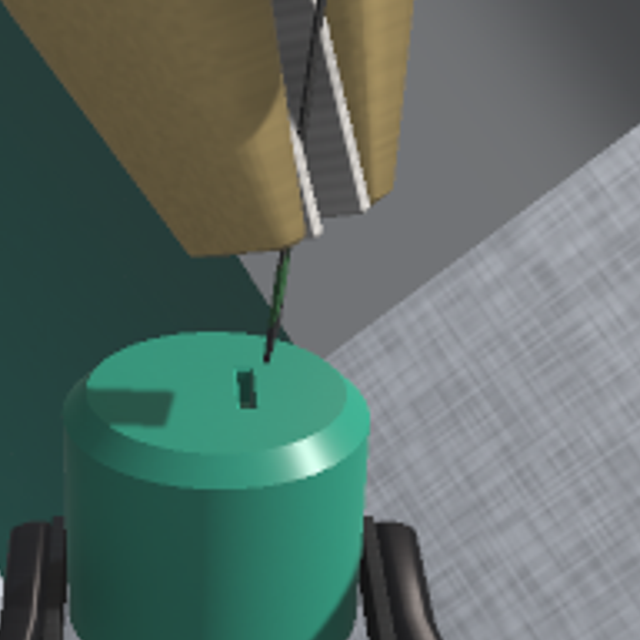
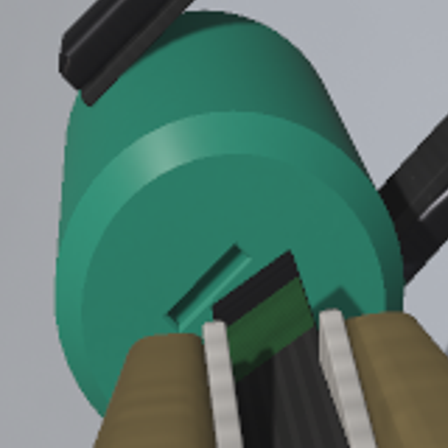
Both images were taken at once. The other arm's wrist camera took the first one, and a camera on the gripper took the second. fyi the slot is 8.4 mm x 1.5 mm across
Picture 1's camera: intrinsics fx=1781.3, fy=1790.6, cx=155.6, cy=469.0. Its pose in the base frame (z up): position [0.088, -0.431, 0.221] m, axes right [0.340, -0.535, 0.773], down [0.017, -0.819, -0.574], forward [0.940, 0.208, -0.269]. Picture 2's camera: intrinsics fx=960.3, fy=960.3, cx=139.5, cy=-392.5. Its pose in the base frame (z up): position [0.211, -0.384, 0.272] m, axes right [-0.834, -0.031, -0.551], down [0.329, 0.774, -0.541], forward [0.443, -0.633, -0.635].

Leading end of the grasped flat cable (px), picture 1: (271, 344)
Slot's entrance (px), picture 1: (245, 387)
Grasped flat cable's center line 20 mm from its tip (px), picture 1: (299, 153)
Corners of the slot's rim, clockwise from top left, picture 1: (236, 368), (250, 368), (254, 406), (239, 406)
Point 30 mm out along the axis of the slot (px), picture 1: (253, 103)
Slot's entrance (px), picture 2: (207, 287)
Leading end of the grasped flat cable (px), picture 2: (252, 280)
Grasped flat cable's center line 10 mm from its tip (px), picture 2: (271, 360)
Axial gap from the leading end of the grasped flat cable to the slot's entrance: 8 mm
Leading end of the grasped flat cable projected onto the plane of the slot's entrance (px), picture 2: (238, 221)
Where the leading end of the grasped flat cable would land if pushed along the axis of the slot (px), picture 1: (268, 414)
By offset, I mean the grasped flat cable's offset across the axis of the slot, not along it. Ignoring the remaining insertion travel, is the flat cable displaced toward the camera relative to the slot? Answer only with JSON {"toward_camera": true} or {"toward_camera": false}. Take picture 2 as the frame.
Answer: {"toward_camera": true}
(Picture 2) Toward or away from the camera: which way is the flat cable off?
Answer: Toward the camera
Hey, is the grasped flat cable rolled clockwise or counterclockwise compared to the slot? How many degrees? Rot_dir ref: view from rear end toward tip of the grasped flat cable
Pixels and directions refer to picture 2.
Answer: 11° clockwise
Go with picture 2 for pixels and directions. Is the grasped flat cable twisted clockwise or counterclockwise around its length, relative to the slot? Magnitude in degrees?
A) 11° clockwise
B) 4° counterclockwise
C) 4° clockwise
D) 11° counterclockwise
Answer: A
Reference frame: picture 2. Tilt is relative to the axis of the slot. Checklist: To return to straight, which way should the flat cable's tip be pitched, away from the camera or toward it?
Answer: The tip should be pitched 6° toward the camera.
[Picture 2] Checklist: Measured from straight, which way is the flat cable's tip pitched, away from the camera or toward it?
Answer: The tip is pitched 6° away from the camera.
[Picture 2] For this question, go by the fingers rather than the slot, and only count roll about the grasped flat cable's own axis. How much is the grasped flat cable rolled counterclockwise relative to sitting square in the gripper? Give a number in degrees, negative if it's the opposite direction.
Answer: +29
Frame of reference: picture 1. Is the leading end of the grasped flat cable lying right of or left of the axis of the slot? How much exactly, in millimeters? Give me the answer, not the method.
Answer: 2 mm right
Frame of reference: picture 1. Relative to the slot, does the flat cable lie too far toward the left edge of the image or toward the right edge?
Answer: It lies too far toward the right edge.
